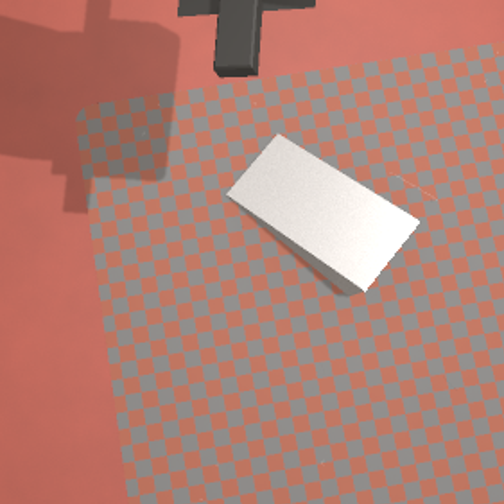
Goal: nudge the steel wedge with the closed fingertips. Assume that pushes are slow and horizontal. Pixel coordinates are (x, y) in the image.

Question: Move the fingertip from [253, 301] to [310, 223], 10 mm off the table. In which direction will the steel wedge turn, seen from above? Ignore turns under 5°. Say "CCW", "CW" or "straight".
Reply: CW
